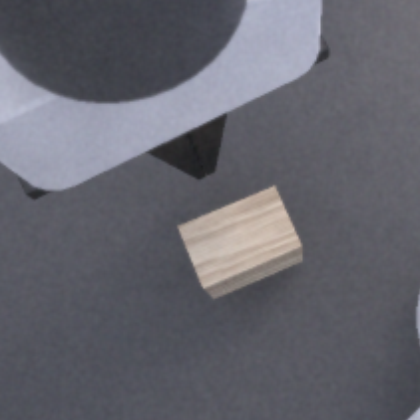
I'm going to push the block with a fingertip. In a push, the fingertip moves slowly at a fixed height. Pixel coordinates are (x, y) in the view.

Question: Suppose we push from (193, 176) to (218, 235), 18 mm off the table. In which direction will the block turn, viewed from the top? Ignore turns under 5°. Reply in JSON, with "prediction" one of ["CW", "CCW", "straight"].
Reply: {"prediction": "CCW"}
